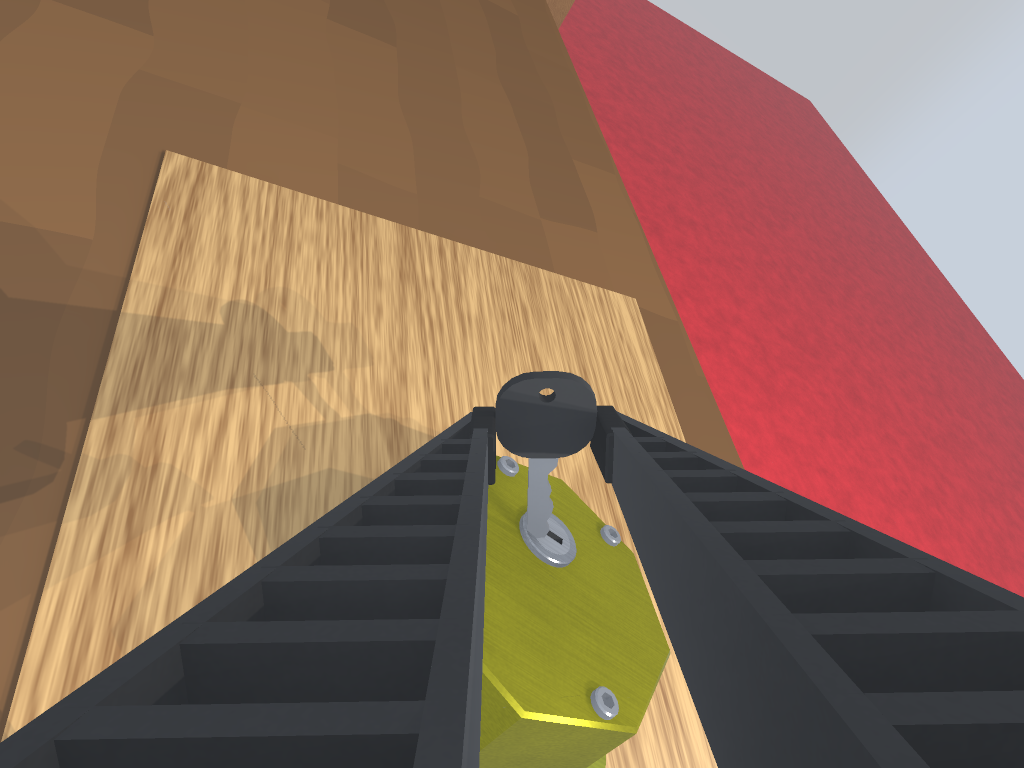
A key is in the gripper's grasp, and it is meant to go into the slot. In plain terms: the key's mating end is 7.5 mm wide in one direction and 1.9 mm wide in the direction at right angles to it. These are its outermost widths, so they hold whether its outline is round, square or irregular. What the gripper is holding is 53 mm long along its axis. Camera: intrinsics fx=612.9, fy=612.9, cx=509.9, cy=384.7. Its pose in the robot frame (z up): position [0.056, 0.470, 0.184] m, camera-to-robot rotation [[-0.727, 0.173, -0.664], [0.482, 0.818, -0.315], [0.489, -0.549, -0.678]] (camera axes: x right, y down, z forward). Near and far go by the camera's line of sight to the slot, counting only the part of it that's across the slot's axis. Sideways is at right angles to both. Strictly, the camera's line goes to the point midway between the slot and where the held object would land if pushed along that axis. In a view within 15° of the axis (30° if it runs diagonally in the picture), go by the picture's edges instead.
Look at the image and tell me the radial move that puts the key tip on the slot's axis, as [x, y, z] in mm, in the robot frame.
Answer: [-5.2, 0.8, -1.1]
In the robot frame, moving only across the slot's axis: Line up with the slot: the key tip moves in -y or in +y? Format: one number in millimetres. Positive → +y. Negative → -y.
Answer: 1
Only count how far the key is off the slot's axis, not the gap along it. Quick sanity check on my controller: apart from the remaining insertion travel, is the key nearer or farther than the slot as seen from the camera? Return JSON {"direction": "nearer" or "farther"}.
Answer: {"direction": "nearer"}
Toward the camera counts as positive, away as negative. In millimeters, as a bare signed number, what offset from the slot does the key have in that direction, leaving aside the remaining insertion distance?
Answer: 5
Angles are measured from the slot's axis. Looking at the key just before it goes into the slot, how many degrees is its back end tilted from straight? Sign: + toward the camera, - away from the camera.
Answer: +22°
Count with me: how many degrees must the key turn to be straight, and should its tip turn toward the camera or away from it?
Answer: 22 degrees, toward the camera.
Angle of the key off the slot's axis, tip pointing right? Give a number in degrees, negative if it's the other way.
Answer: 27
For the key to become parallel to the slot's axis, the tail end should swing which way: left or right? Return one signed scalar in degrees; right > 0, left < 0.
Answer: 27
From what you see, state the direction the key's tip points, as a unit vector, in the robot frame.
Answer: [-0.23, 0.50, -0.84]
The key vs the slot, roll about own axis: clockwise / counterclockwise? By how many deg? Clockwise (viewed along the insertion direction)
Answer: 13° counterclockwise
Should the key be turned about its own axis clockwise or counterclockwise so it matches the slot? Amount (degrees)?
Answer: 13° clockwise
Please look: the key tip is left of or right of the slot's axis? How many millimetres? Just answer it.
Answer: 2 mm left
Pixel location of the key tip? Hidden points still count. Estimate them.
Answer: (540, 535)
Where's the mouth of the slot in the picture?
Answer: (550, 534)
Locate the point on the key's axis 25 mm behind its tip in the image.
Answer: (543, 467)
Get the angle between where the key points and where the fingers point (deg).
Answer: 69
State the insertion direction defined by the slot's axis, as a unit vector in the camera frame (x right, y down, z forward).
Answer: [-0.56, 0.70, 0.45]
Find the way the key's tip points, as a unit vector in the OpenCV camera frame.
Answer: [0.00, 0.83, 0.56]
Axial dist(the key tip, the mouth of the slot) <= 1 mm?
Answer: yes
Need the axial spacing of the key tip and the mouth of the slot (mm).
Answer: 1
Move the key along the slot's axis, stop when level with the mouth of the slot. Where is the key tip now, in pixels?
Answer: (538, 536)
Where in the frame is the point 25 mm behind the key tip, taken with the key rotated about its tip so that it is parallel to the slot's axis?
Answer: (596, 478)
